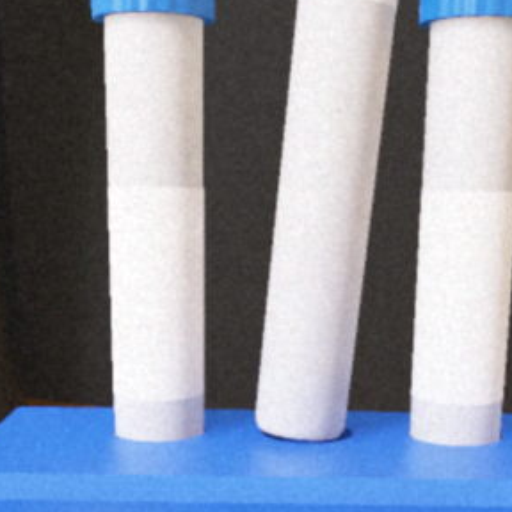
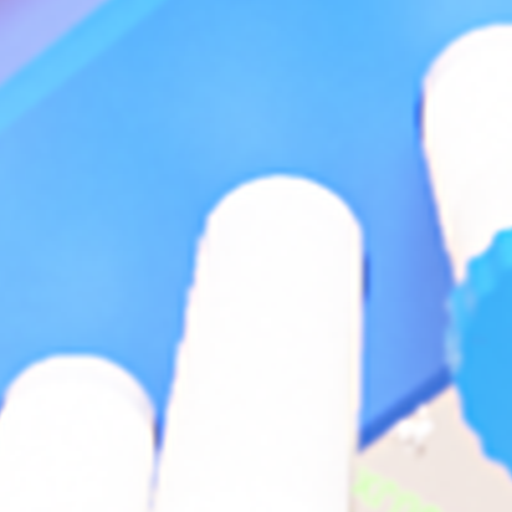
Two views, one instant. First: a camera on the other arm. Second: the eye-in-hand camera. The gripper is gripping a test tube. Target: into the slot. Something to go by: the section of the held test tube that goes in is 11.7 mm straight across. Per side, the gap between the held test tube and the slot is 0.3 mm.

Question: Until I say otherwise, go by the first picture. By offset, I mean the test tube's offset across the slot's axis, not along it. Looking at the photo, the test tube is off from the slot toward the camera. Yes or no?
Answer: Yes
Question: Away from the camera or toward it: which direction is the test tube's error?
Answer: Toward the camera.
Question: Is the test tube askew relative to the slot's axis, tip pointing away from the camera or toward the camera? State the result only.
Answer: Toward
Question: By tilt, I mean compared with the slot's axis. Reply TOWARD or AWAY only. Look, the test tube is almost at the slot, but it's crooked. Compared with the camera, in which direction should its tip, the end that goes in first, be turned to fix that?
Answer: AWAY
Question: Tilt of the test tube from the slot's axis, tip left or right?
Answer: Left
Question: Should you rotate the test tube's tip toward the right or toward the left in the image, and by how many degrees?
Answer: Toward the right, 5°
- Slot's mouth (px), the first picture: (307, 431)
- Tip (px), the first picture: (299, 430)
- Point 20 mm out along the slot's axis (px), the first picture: (310, 280)
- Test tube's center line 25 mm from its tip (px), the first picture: (320, 236)
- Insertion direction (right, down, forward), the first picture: [-0.01, 0.97, 0.26]
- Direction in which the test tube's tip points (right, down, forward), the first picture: [-0.10, 0.97, 0.22]
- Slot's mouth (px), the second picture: (285, 277)
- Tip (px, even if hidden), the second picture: (282, 252)
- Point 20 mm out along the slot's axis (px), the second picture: (288, 364)
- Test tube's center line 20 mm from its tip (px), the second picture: (270, 360)
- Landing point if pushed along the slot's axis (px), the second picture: (282, 249)
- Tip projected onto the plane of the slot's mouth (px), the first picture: (298, 435)
